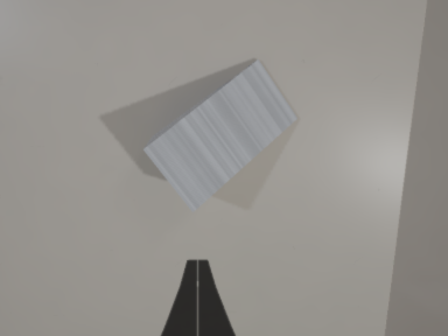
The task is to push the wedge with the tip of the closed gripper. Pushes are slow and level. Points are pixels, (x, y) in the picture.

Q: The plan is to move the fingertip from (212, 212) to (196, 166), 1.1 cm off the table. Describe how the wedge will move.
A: It slides, and turns clockwise by about 20° (seen from above).
